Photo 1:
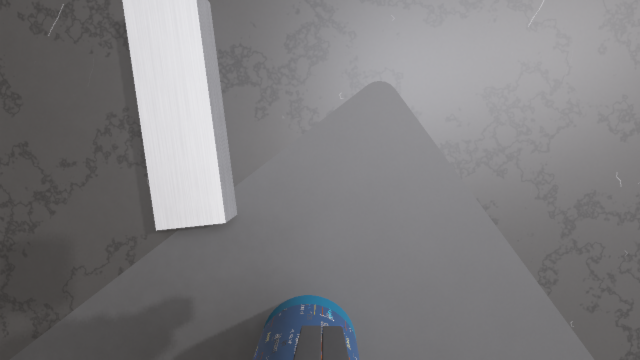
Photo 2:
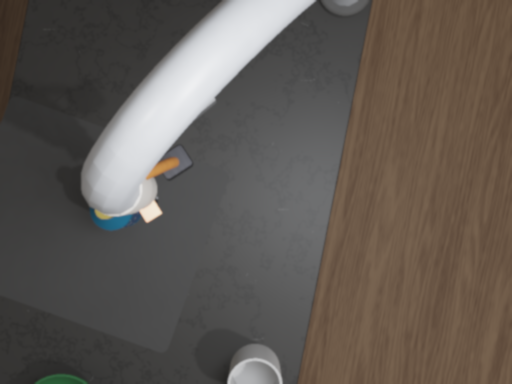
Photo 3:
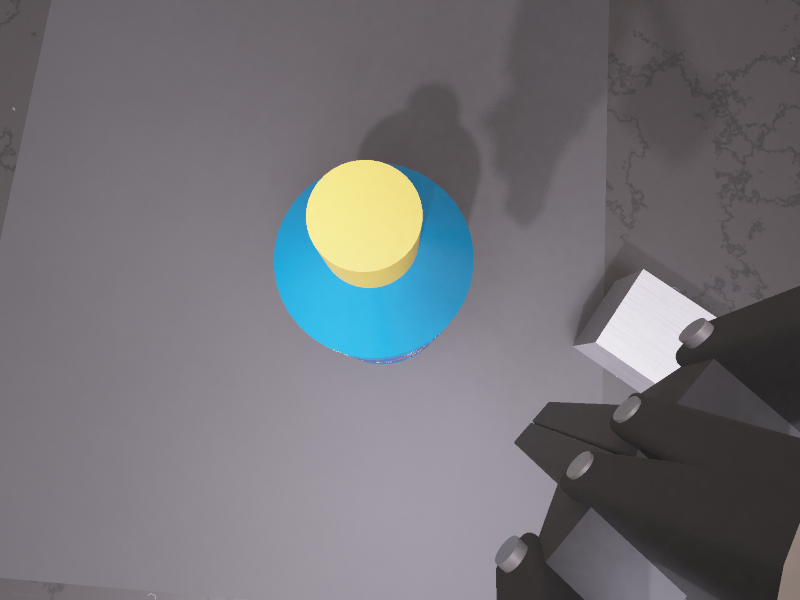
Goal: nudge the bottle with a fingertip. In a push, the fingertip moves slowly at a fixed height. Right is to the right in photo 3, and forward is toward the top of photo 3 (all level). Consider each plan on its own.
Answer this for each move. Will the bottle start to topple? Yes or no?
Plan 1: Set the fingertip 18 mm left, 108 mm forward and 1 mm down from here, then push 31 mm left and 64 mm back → Yes
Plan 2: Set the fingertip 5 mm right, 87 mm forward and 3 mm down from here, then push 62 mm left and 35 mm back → Yes
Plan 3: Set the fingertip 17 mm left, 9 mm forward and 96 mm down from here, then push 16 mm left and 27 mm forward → No
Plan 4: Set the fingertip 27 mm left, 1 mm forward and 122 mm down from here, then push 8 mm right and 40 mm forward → No
